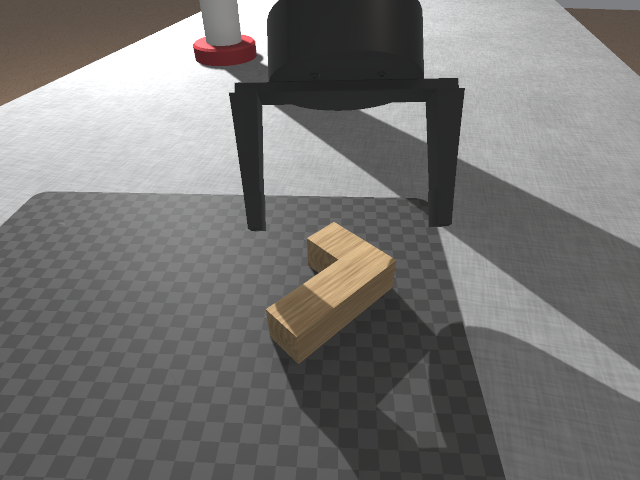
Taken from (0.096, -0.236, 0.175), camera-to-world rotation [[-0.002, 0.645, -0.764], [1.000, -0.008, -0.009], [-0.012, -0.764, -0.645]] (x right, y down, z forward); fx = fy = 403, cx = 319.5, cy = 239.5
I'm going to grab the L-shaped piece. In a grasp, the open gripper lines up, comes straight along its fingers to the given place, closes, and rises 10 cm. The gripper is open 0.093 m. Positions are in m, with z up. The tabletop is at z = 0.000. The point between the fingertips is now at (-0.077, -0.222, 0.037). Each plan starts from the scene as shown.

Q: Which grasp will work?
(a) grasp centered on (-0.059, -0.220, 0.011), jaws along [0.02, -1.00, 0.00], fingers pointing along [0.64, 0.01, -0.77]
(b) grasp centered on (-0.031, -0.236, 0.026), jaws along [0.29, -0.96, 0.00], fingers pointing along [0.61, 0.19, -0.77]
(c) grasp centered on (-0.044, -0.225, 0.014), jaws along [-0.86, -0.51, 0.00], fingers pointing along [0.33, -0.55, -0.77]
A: (a)
